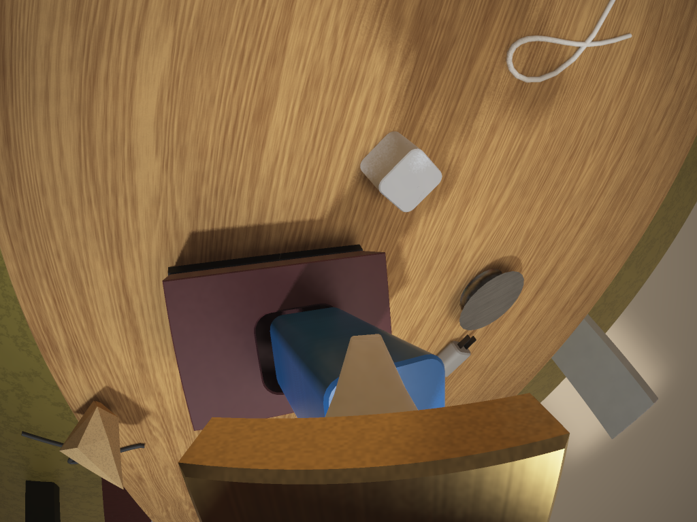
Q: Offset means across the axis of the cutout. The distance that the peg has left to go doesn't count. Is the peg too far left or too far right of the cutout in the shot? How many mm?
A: Right, 5.2 mm
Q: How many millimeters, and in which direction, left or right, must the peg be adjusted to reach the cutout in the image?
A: 5.2 mm, left
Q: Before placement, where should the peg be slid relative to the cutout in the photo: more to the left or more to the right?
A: It should be slid more to the left.
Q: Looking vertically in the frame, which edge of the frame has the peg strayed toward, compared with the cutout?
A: The top edge
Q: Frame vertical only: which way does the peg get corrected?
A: Toward the bottom
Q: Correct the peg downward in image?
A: Yes
